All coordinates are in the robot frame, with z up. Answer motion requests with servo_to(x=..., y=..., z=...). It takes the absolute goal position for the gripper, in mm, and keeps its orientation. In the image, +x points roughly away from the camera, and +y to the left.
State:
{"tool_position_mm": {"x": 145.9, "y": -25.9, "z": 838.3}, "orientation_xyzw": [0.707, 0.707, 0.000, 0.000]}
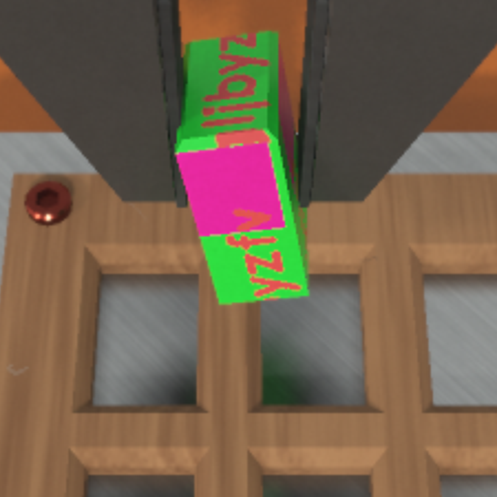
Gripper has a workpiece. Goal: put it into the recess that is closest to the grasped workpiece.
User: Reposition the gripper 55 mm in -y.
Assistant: servo_to(x=145.9, y=-80.9, z=838.3)
